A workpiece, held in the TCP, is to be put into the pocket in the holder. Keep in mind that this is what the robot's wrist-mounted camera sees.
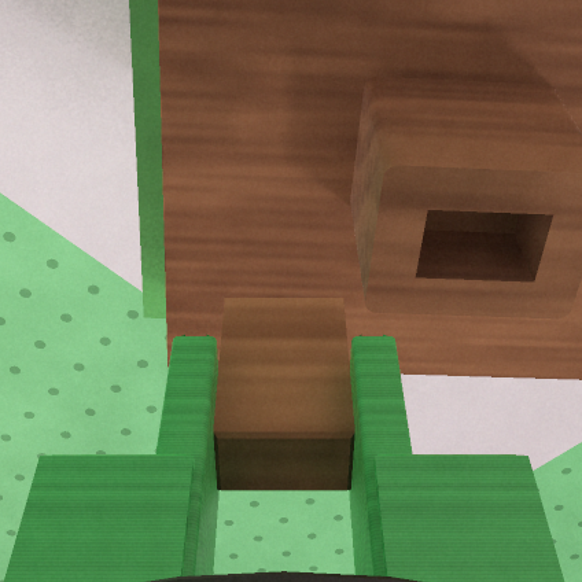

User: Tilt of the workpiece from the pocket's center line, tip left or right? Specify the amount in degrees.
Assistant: right, 1°
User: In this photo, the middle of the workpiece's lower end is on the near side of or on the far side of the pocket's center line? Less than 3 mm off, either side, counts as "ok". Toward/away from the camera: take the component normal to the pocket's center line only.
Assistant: ok
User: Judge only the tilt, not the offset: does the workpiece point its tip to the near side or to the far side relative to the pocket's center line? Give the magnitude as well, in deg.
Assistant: near side, 1°
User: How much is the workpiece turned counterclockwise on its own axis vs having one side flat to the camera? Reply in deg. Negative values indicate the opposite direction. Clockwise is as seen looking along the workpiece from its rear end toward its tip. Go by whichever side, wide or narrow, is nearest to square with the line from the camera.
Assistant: 0
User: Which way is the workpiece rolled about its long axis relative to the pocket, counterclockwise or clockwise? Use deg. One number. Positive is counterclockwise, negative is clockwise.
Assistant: 3
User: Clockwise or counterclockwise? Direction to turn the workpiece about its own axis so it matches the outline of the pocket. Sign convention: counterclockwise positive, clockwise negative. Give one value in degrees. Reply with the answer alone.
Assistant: -3
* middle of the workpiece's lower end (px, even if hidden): [284, 323]
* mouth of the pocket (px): [482, 247]
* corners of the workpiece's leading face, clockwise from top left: [228, 298], [339, 298], [337, 348], [231, 348]
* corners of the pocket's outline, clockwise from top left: [427, 209], [553, 214], [534, 282], [415, 277]
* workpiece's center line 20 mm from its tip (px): [284, 435]
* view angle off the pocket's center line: 38°
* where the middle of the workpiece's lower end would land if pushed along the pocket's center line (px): [283, 284]
